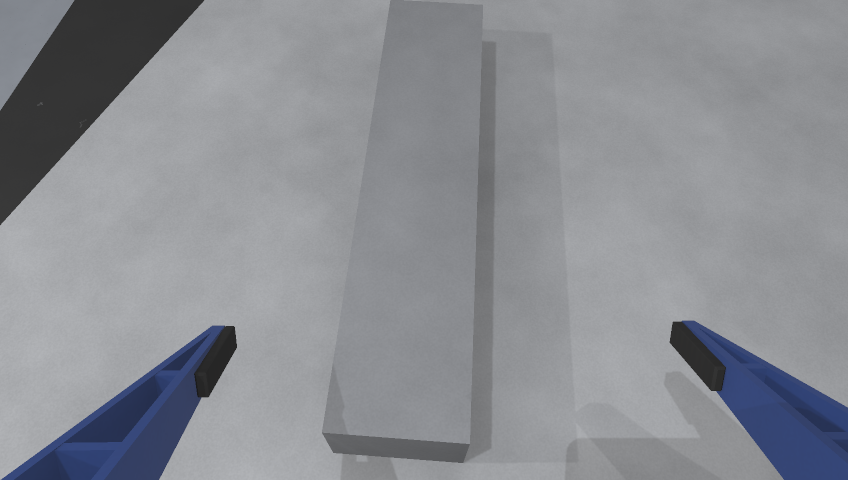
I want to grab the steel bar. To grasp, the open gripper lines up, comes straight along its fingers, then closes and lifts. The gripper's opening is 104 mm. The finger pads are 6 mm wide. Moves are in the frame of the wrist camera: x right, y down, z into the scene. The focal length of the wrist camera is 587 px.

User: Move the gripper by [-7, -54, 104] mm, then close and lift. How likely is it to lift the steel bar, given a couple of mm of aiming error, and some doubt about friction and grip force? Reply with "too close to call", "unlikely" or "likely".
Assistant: too close to call
